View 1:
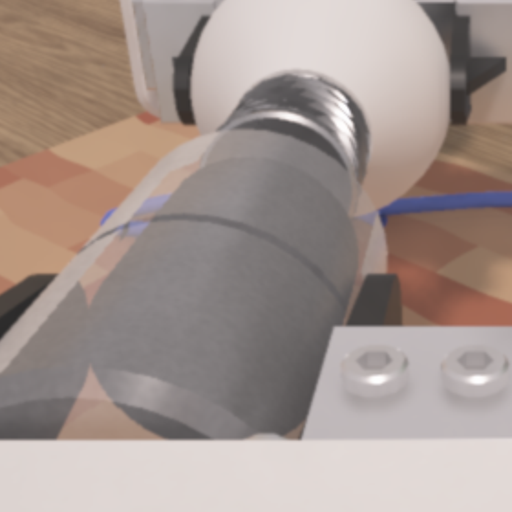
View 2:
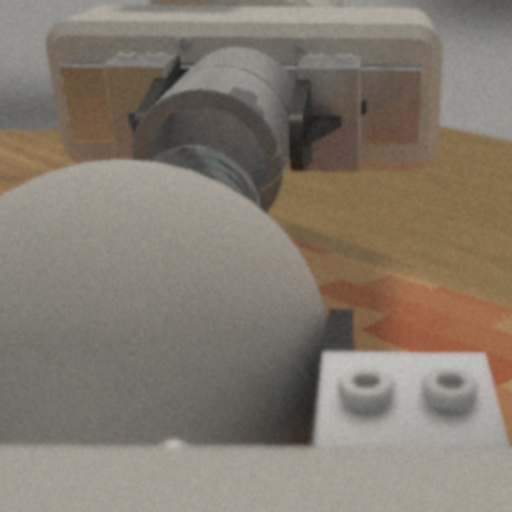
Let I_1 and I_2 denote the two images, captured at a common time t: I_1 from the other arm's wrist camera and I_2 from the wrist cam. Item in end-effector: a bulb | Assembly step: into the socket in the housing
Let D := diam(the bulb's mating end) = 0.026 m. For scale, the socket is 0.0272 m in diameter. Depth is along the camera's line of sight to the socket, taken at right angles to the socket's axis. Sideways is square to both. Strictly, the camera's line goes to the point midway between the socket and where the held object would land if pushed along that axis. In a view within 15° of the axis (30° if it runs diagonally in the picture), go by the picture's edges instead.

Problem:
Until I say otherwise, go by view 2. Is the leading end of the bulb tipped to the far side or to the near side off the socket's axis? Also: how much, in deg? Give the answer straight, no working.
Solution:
0 degrees

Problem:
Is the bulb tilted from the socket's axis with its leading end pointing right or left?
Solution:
Left
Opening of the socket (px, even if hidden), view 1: (259, 250)
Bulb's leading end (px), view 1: (277, 189)
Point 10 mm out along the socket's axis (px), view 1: (274, 220)
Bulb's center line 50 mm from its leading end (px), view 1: (319, 103)
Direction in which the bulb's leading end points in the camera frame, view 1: [0.03, 0.41, -0.91]
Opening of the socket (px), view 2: (207, 166)
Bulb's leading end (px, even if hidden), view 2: (198, 204)
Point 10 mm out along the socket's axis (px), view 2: (198, 180)
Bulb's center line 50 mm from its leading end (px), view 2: (146, 329)
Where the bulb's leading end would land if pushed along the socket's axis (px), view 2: (217, 169)
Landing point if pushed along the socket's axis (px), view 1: (242, 254)

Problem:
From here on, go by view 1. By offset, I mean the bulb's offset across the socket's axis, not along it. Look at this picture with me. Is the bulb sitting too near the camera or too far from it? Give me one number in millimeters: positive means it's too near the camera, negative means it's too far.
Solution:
-1.7 mm

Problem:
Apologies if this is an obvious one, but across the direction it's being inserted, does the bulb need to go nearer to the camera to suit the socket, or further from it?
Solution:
nearer
